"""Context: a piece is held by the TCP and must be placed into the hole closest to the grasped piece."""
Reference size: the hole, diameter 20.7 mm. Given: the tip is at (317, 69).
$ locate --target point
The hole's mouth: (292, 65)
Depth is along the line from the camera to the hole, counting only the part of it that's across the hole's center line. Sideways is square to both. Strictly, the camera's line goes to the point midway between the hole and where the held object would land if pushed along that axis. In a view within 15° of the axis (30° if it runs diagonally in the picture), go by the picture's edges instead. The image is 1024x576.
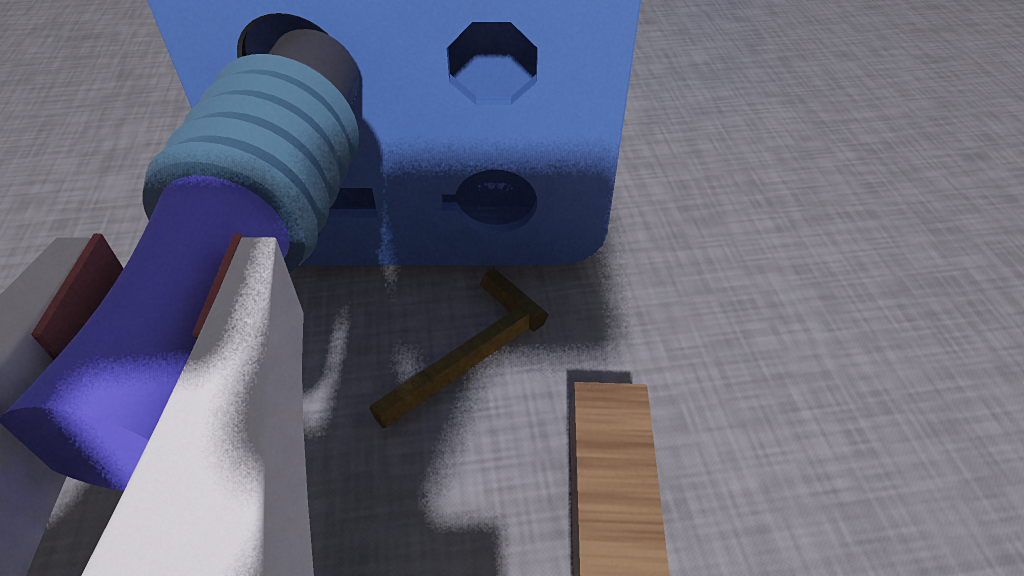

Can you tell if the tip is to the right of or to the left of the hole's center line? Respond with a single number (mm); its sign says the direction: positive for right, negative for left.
4.6

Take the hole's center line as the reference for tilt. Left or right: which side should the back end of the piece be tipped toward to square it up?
Right

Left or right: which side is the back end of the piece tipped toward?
Left
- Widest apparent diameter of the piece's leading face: 90 px
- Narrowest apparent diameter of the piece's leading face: 67 px
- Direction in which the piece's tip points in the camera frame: [0.10, -0.74, 0.67]
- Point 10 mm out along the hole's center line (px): (281, 91)
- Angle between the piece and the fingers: 6°
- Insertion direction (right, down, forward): [0.00, -0.74, 0.67]
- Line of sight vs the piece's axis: 36°
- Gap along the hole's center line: 1.0 mm
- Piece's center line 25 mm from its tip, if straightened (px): (289, 140)
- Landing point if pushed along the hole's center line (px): (318, 66)
